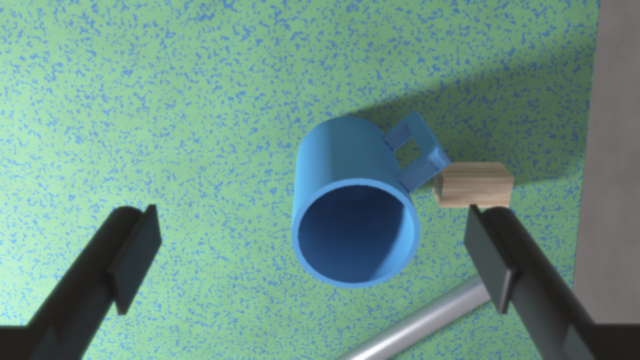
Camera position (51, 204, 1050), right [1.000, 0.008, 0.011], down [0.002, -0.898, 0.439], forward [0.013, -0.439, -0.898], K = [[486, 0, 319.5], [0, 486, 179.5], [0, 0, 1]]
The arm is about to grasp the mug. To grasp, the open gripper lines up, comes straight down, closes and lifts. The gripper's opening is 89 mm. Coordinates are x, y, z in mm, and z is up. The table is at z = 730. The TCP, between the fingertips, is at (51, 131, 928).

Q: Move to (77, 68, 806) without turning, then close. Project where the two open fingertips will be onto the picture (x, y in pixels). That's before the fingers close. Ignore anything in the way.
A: (280, 207) and (434, 207)

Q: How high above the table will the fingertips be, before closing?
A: 76 mm

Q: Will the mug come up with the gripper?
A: Yes

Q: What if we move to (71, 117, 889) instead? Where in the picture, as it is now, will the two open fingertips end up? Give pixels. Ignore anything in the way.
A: (246, 199) and (482, 200)

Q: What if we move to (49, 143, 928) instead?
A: (146, 186) and (463, 187)
